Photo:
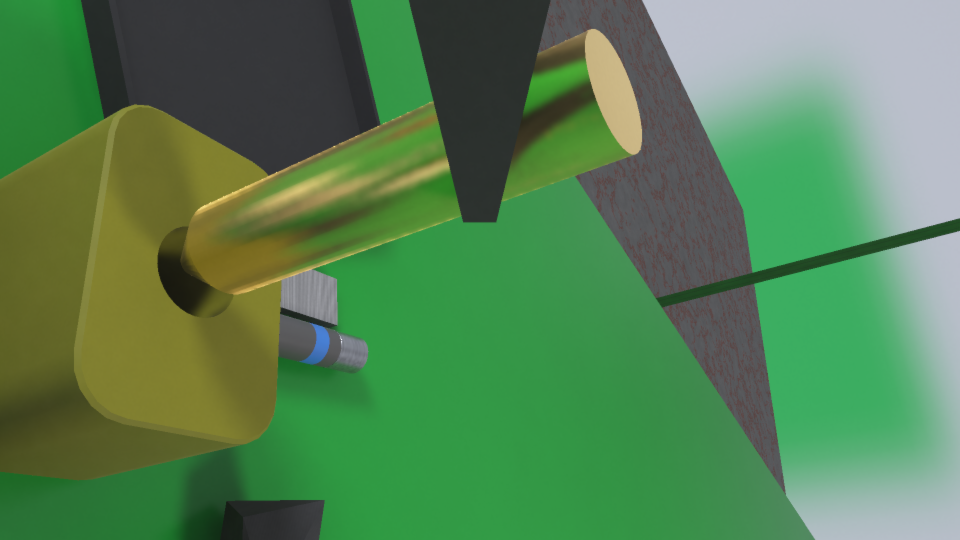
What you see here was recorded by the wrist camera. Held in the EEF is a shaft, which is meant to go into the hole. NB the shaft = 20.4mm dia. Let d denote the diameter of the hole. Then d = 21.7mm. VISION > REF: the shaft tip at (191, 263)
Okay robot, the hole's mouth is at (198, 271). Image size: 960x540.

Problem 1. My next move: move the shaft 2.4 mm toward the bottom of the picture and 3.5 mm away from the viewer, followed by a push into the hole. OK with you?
No. Swing the shaft's back end 2° away from the viewer, pivoting on its tip. Then make that move, and slide it straight in.
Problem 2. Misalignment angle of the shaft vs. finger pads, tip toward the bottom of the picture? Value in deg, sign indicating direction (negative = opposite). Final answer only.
-3
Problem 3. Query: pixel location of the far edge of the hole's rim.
(230, 258)
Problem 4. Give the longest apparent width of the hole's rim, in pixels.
96
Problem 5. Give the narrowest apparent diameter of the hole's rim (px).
72
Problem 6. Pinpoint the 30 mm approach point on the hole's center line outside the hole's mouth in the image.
(294, 233)
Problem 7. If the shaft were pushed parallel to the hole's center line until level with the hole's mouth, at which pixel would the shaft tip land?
(182, 266)
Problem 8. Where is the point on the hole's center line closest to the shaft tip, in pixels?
(206, 268)
